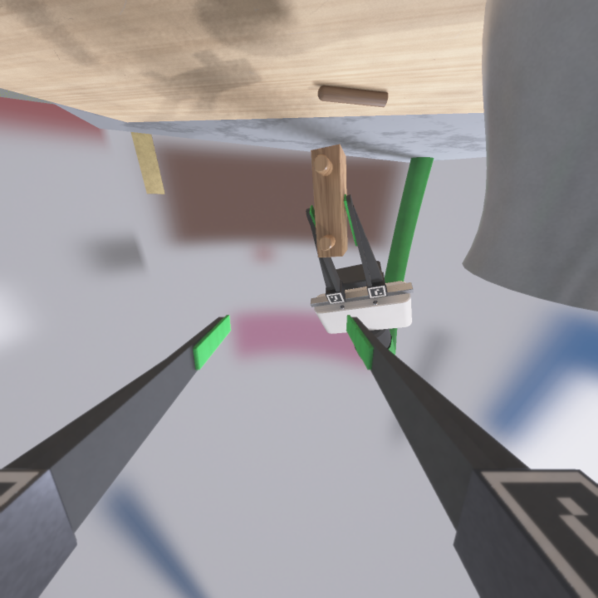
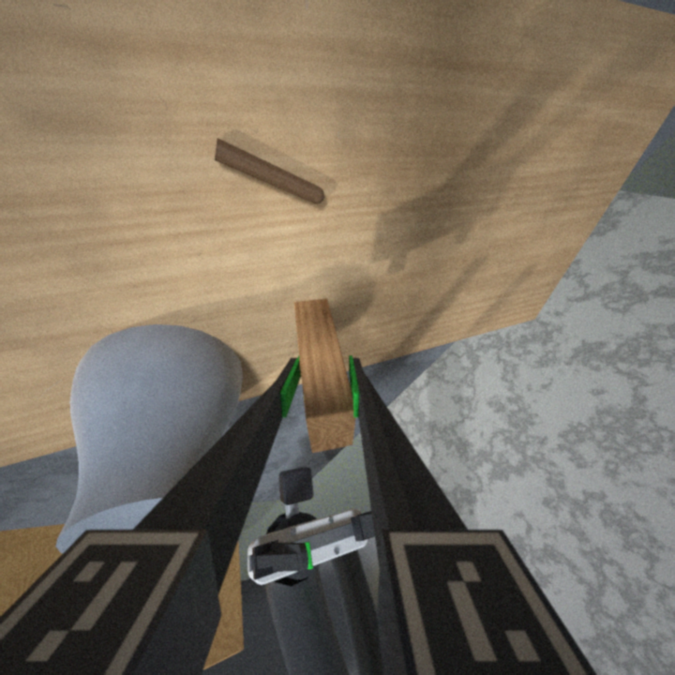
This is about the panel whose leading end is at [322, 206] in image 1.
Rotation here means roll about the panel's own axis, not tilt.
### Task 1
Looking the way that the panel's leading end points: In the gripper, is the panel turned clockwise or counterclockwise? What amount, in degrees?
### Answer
11° counterclockwise
